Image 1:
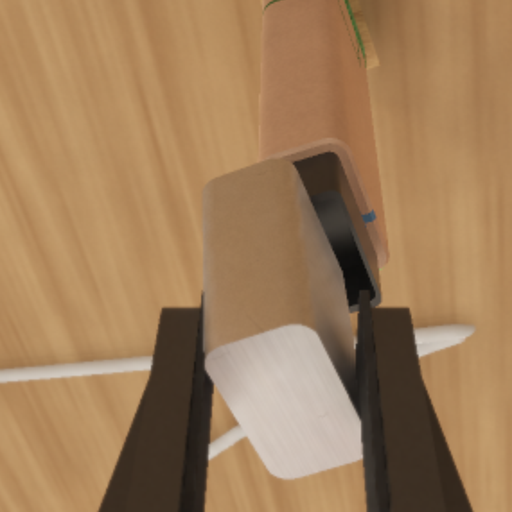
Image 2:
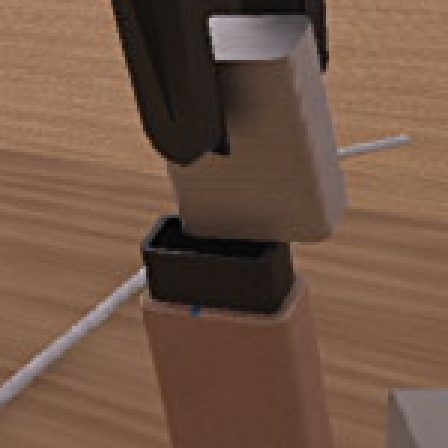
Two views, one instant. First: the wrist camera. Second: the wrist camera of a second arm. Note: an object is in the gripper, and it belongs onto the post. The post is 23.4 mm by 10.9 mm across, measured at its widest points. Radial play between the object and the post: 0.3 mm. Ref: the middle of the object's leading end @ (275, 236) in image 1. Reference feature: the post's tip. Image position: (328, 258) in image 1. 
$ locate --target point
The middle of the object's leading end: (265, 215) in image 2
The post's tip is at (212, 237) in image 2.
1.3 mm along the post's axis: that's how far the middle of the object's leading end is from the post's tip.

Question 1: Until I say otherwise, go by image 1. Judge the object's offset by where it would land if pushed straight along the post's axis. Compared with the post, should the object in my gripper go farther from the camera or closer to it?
It should go farther from the camera.
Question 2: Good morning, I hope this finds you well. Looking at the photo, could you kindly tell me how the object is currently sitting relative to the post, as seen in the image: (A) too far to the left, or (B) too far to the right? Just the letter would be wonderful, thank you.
A
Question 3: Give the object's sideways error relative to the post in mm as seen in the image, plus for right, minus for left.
-8 mm
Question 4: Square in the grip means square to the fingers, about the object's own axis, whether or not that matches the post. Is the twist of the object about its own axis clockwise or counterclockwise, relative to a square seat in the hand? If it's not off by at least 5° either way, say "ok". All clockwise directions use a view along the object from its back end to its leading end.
counterclockwise
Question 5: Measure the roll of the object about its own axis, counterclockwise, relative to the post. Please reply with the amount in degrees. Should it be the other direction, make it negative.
1
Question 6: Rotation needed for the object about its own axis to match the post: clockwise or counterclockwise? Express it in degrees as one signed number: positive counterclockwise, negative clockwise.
-1
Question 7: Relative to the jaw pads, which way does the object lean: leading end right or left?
left
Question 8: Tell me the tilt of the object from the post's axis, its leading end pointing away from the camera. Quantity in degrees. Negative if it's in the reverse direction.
-1
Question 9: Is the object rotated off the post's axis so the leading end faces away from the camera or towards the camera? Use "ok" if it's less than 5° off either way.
ok
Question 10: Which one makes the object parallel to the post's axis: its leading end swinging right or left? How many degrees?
right, 4°
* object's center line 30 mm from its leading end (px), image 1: (289, 383)
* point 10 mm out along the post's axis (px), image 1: (330, 301)
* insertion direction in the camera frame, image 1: [0.00, -0.66, 0.75]
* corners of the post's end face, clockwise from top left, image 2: (162, 213), (289, 225), (267, 263), (136, 249)
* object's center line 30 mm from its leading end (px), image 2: (227, 60)
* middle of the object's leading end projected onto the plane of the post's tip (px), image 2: (266, 222)
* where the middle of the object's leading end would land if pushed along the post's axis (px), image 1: (275, 231)
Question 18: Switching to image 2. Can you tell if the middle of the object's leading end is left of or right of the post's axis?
right
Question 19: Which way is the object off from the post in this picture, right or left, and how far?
Right, 9 mm
